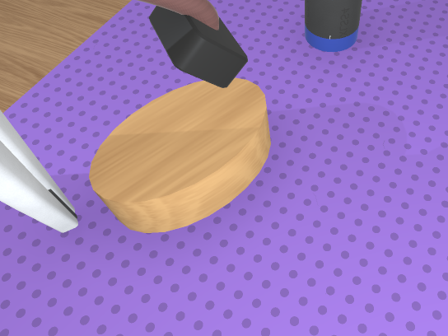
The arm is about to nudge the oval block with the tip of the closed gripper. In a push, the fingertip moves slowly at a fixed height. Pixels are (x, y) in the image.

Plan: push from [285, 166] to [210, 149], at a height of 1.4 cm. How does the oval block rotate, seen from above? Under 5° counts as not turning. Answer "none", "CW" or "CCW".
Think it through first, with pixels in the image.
In the image, it goes mostly left.
The center of mass is at [190, 152]. Projected to the push's height, it's at [193, 158].
The push's line passes above the center of mass.
Pushing left, above the center of mass, turns it counterclockwise.
Answer: CCW
